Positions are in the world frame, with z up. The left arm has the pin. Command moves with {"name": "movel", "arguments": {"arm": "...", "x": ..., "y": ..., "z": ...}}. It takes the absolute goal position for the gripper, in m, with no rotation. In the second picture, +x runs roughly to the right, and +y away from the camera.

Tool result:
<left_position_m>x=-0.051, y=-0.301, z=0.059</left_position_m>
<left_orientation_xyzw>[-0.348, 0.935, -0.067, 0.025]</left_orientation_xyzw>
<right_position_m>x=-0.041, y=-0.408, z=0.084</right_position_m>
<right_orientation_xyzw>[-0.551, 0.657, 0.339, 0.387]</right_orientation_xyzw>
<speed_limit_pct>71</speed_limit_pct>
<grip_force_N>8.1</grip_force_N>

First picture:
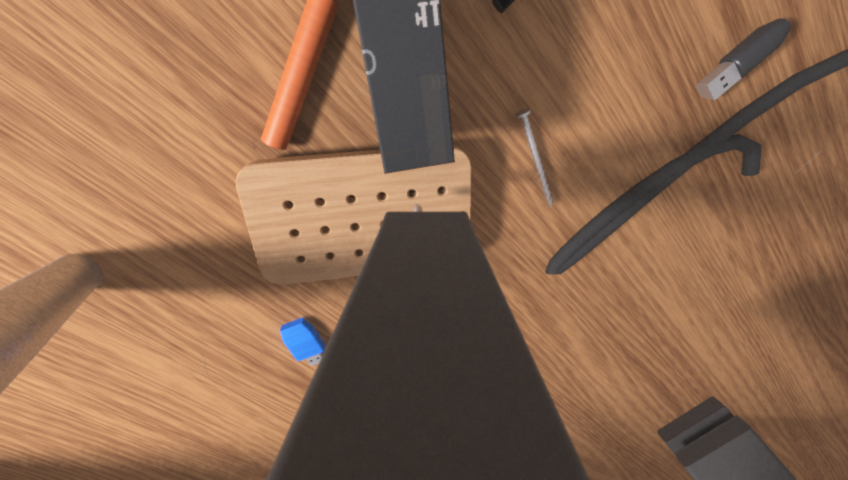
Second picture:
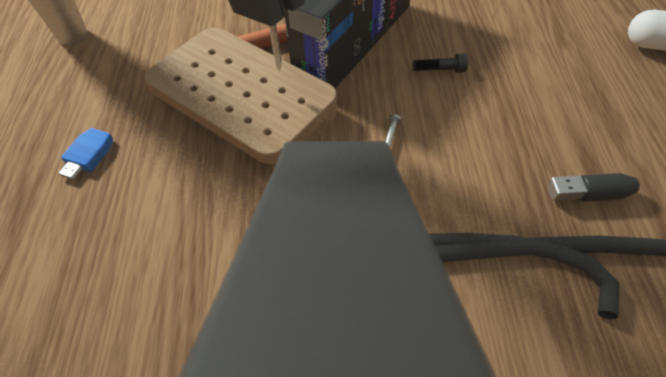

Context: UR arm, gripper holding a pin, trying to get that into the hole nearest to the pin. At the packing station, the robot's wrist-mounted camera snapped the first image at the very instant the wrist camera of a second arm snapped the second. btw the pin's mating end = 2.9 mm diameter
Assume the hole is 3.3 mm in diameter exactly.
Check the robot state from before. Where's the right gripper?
x=-0.041, y=-0.408, z=0.084
